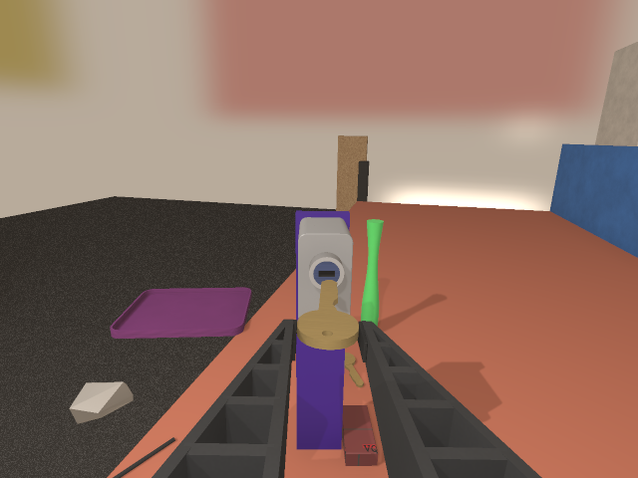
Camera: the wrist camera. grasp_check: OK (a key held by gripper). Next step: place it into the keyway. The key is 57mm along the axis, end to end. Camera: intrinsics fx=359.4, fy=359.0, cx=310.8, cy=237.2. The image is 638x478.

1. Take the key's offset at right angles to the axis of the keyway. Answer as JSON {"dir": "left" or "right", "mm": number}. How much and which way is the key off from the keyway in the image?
{"dir": "right", "mm": 1}
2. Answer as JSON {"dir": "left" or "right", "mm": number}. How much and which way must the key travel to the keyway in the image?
{"dir": "left", "mm": 1}
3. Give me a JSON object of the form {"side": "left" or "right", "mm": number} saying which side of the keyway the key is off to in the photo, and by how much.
{"side": "right", "mm": 1}
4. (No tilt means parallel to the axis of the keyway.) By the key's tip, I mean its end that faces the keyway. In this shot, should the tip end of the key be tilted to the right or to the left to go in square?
It should be tilted to the left.
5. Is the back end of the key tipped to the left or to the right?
left
